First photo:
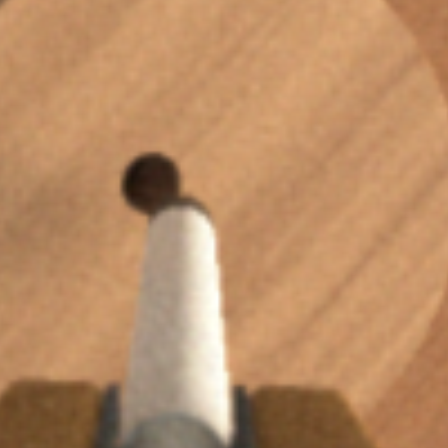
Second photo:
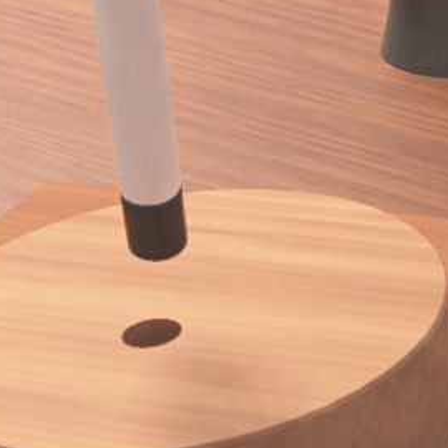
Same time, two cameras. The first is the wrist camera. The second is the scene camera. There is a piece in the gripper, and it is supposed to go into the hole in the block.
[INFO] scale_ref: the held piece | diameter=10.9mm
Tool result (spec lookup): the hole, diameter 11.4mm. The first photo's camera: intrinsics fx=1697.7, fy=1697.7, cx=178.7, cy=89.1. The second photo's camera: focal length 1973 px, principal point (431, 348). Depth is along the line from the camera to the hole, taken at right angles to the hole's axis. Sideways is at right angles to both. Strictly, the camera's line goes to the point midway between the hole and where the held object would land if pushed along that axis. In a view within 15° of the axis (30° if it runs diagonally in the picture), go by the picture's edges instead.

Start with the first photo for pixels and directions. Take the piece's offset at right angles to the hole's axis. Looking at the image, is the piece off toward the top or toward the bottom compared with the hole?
It's off toward the bottom of the image.
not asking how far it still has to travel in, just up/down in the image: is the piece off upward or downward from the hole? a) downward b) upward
a
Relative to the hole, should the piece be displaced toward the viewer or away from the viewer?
Toward the viewer
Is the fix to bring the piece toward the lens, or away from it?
Toward the lens, 2.1 mm.
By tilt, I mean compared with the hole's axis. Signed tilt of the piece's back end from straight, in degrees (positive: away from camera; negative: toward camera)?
-16°
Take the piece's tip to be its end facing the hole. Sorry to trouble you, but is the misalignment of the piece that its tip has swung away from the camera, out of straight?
Yes
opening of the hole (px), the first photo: (151, 183)
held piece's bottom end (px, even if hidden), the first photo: (180, 225)
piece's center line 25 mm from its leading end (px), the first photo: (179, 253)
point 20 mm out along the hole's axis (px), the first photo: (186, 203)
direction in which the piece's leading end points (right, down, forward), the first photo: [0.01, -0.10, 1.00]
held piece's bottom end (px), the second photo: (158, 244)
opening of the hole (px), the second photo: (151, 332)
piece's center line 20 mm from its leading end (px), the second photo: (146, 161)
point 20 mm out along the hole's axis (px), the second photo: (133, 236)
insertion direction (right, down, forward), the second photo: [0.10, 0.87, 0.49]
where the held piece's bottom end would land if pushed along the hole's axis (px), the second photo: (173, 327)
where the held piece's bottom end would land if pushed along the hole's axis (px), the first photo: (150, 207)
